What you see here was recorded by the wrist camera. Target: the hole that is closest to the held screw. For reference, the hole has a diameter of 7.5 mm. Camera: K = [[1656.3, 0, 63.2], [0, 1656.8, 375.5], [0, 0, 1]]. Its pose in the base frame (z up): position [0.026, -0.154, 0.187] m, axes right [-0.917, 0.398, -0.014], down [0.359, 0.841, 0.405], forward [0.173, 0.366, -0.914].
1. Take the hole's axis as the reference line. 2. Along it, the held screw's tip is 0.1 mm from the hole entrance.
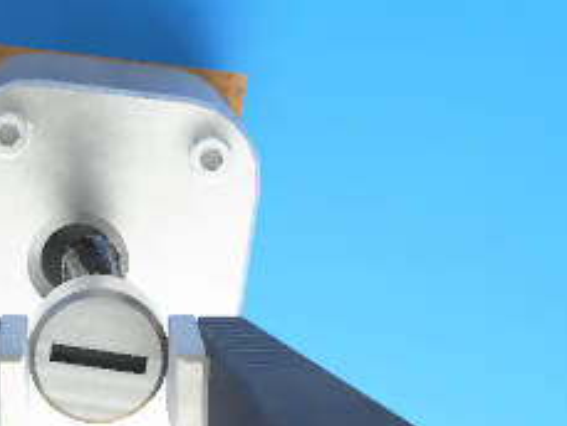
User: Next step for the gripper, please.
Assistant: Move the held screw 1 mm to the left. Then guide it straight in.
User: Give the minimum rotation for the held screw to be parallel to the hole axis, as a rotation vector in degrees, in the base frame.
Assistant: [0, 0, 0]
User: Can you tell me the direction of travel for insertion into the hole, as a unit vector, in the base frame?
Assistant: [0.06, 0.11, -0.99]
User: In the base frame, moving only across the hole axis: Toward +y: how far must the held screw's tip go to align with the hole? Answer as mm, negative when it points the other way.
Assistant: -1
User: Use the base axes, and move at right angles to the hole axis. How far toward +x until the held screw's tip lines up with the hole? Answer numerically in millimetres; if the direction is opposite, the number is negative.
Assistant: +1
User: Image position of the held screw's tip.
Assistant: [91, 263]
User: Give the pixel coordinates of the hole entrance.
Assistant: [77, 263]
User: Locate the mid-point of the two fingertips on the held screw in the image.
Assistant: [97, 361]
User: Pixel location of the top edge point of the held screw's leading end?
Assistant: [91, 234]
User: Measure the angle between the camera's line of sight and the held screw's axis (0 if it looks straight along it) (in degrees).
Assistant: 13°
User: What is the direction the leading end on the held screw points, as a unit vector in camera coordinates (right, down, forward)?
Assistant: [0.00, -0.28, 0.96]
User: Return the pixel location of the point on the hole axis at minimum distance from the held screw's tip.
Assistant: [77, 263]
